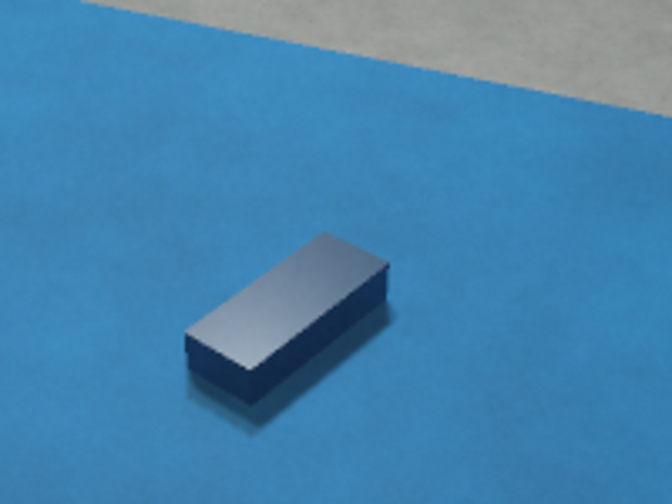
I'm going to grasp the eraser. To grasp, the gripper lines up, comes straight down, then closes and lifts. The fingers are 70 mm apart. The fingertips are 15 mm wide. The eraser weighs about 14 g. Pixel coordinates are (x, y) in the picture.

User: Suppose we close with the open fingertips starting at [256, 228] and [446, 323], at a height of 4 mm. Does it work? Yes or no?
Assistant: Yes
